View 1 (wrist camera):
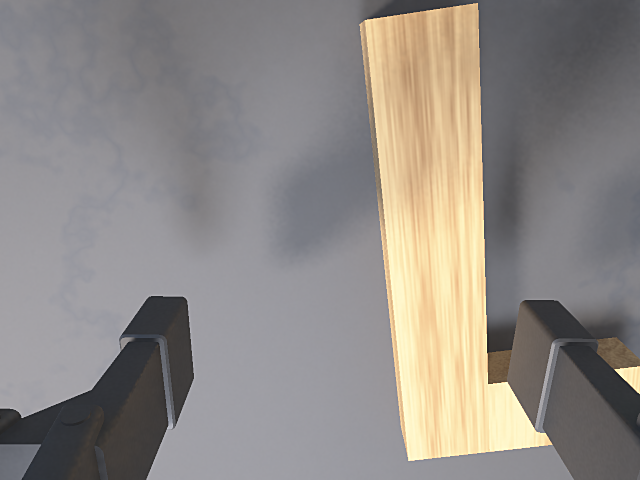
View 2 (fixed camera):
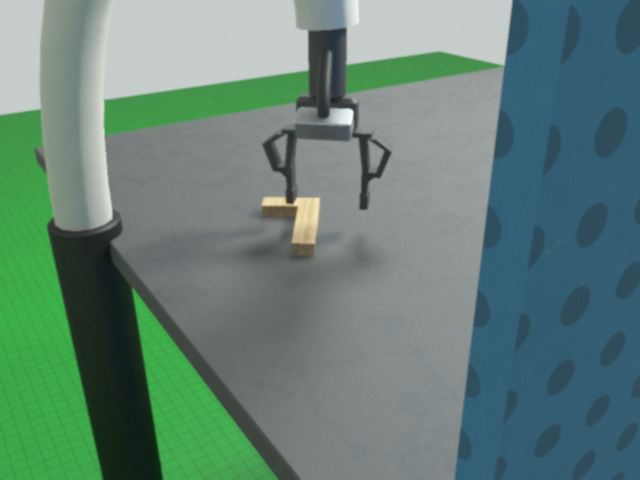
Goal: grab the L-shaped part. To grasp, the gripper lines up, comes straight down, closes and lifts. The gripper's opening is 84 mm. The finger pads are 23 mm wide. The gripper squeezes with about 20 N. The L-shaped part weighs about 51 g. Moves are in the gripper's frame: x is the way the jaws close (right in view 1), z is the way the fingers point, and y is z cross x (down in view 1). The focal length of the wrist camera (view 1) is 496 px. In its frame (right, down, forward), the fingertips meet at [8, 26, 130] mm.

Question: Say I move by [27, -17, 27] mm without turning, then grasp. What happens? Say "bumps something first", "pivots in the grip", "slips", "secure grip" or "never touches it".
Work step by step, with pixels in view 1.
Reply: Open fingertips: [297, 243] and [575, 246]
Their height above the table: 8 mm
Way in: clear.
The fingers overlap it by 9 mm from their tips.
Width at the pads: 30 mm
Once gripped, the pads press on it head-on.
Weight: about 51 g
Center of mass: [466, 297], 21 mm horizontally from the middle of where it's gripped
The pads can hold that.
Answer: secure grip
